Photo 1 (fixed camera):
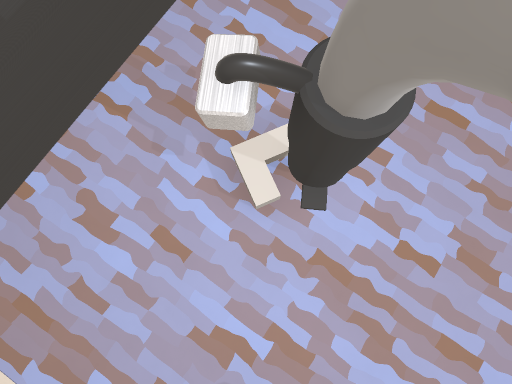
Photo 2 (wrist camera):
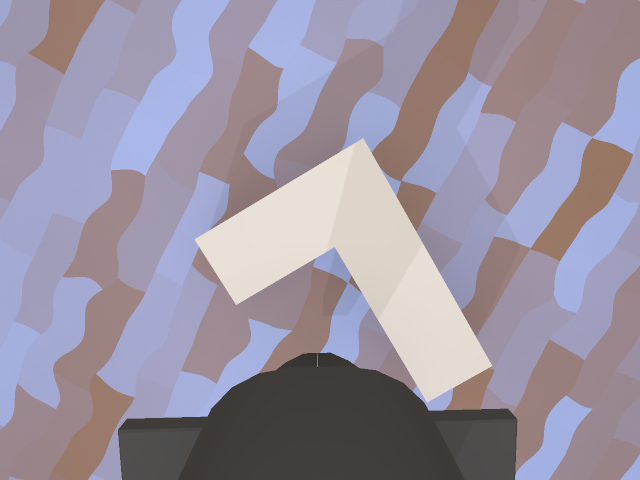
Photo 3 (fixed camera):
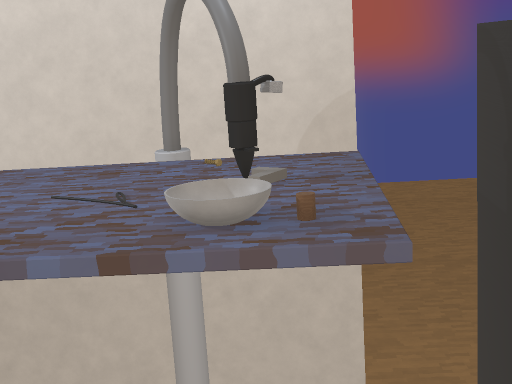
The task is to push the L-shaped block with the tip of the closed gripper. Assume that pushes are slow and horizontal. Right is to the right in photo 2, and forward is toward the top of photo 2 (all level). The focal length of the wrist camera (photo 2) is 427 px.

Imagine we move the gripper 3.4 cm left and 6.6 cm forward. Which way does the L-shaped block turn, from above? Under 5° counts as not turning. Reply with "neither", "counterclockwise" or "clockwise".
clockwise
